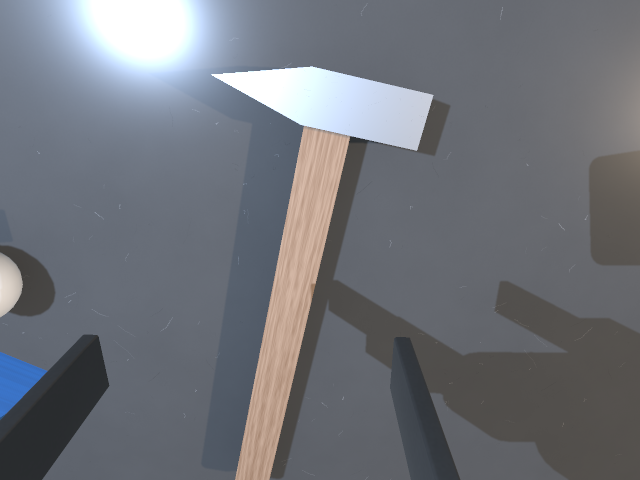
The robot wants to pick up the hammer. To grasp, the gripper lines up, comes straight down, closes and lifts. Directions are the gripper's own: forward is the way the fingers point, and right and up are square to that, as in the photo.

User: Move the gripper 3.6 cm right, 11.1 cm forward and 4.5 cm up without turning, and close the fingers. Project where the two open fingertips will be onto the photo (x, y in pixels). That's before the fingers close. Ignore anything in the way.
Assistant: (275, 142) and (433, 143)

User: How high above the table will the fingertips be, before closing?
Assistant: 1.4 cm

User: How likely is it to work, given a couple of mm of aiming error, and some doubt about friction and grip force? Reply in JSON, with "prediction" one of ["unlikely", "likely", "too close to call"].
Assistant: {"prediction": "likely"}
